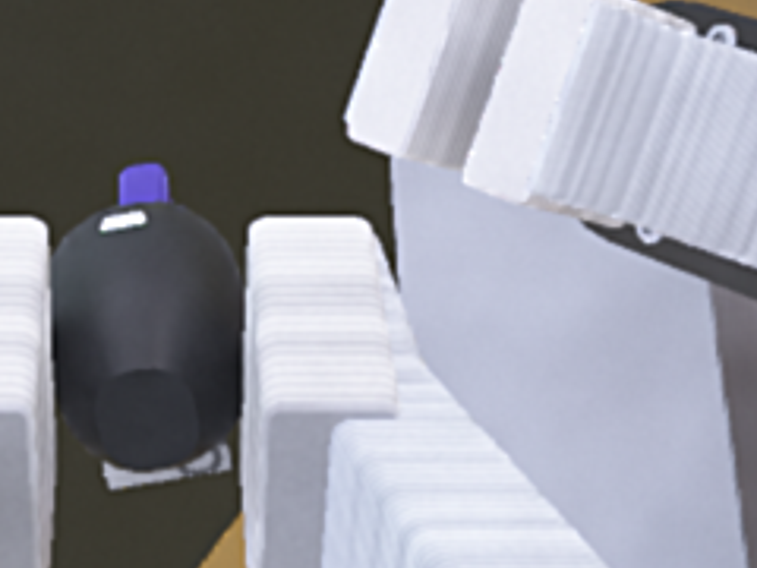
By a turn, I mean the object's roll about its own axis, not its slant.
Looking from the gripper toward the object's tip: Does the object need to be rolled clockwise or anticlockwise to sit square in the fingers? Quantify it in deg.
11 degrees clockwise
